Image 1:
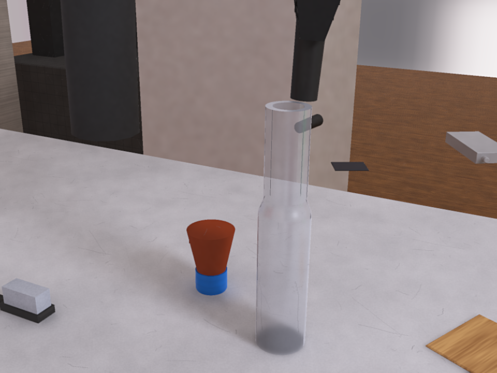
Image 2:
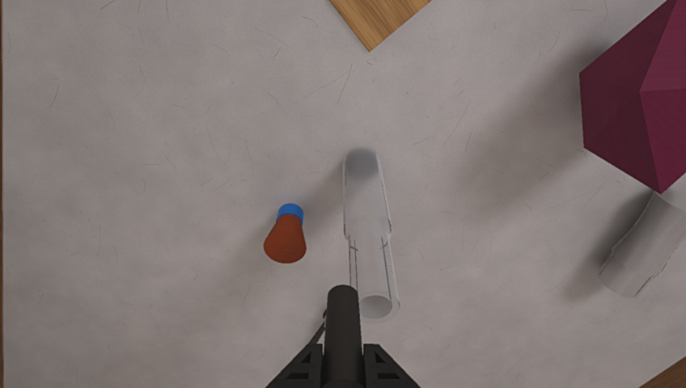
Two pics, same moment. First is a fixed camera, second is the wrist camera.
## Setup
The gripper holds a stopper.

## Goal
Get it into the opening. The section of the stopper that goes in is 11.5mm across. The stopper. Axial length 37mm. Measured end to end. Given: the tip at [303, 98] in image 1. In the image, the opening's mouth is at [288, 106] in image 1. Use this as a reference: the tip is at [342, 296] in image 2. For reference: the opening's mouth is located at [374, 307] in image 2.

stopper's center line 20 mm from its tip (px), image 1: [308, 48]
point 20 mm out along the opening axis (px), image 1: [290, 53]
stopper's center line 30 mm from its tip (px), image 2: [342, 371]
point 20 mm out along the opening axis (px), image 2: [379, 356]
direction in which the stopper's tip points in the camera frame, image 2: [0.00, -0.50, 0.87]
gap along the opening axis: 0 mm
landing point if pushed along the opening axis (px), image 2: [342, 295]
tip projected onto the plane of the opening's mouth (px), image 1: [303, 99]

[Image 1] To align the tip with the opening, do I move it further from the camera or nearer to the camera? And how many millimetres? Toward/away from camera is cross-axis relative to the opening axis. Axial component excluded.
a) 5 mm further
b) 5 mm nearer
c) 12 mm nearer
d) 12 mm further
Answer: c

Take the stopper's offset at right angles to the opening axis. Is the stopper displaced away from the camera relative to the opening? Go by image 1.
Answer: Yes

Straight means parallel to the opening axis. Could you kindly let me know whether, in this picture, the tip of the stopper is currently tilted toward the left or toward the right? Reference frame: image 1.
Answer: The tip is tilted toward the left.

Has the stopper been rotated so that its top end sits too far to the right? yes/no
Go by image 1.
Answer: yes

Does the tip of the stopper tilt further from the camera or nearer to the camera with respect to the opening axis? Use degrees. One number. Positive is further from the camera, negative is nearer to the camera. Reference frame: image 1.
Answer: -1

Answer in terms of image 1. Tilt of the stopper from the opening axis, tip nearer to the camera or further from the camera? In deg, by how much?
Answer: nearer, 1°
